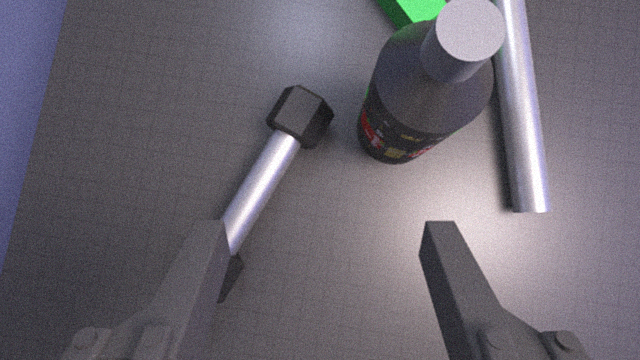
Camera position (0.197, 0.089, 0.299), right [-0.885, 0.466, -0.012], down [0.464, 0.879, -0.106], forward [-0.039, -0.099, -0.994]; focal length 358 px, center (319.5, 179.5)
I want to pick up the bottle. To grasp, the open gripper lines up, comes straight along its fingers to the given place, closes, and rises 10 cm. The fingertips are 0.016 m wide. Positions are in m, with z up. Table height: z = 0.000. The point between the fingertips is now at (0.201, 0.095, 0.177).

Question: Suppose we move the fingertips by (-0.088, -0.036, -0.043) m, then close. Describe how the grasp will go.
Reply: It's held firmly, and lifts cleanly.

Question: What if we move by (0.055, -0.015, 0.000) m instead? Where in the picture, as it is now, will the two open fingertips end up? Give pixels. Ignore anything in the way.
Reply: (60, 277) and (254, 278)

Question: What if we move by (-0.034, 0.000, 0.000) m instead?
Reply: (316, 192) and (508, 192)

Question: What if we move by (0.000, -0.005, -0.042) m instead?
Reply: (247, 223) and (391, 224)

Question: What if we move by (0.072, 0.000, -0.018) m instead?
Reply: (69, 325) and (240, 327)
